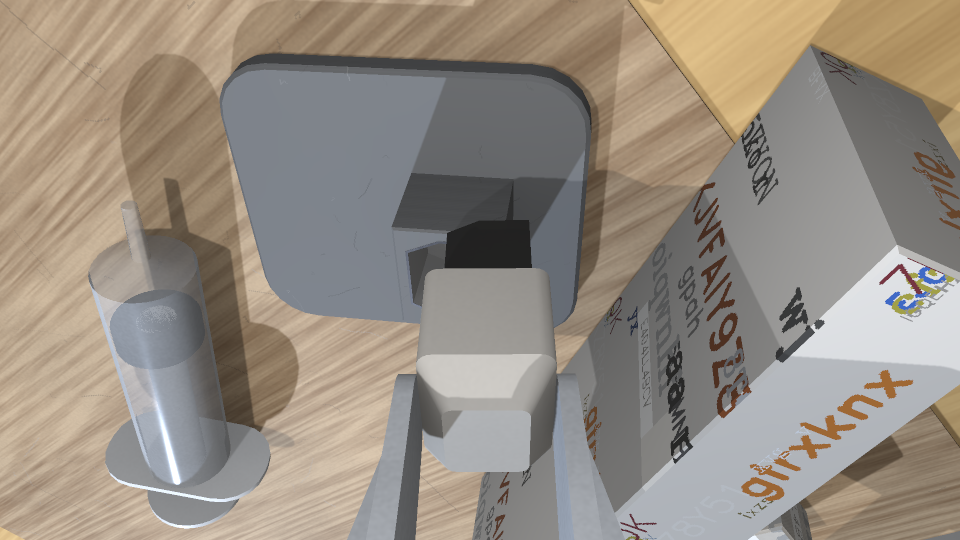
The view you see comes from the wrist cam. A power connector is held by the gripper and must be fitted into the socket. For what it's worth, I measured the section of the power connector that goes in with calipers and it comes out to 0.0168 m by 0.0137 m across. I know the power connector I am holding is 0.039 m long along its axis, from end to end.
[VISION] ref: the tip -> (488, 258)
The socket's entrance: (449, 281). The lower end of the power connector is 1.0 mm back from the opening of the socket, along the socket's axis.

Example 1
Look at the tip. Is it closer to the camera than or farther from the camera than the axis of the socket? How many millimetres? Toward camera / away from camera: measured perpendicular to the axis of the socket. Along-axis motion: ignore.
closer, 8.3 mm
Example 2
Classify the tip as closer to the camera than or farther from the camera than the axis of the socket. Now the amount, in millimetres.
closer, 8.3 mm
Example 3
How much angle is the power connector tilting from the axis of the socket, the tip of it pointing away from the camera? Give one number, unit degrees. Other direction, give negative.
2
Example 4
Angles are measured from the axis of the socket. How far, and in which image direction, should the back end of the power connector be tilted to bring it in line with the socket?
7° to the left
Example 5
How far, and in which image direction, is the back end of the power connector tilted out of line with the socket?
7° to the right
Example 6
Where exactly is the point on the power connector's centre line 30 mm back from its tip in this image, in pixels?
(487, 391)
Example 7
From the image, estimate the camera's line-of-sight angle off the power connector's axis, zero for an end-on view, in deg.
39 degrees
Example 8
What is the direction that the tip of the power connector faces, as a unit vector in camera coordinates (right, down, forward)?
[0.01, -0.65, 0.76]
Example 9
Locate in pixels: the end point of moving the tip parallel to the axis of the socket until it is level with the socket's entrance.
(489, 254)
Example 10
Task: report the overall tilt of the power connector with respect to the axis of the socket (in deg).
7 degrees
